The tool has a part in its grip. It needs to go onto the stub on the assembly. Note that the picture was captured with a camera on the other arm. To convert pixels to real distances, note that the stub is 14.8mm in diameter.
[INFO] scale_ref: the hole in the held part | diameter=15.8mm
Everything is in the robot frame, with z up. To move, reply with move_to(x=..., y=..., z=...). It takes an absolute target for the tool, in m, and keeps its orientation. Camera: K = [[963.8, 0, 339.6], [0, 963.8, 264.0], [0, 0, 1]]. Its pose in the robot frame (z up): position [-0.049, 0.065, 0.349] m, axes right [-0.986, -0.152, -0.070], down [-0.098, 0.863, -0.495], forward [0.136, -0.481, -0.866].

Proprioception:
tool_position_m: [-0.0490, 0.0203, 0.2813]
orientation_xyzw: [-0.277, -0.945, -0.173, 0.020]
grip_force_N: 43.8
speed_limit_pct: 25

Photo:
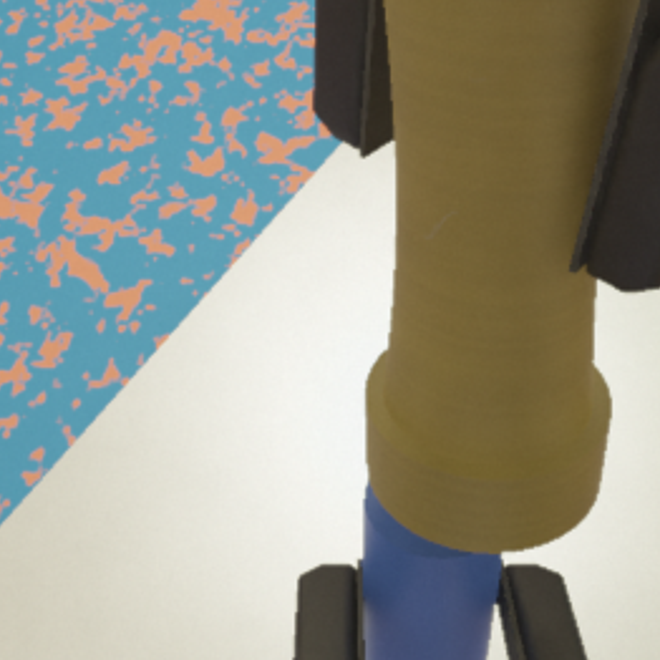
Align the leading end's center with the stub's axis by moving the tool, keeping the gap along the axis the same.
move_to(x=-0.0448, y=0.0208, z=0.2815)

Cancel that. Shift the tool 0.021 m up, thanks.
move_to(x=-0.0490, y=0.0203, z=0.3023)

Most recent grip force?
43.8 N
